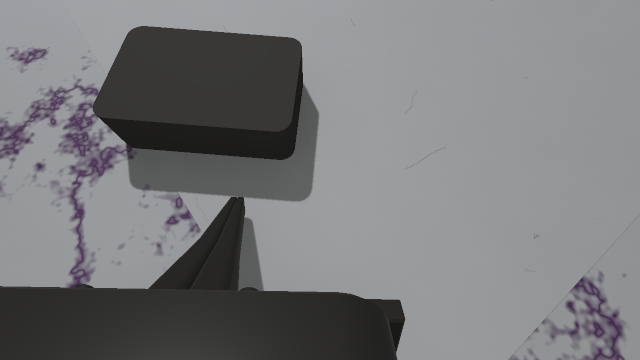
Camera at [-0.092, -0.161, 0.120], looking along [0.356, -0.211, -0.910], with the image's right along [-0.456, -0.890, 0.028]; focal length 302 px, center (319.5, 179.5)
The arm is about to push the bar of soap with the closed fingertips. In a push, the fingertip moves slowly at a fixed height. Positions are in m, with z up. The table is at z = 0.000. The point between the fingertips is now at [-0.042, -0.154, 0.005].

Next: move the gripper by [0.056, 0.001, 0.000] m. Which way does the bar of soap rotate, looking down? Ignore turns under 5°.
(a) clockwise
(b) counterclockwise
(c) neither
a
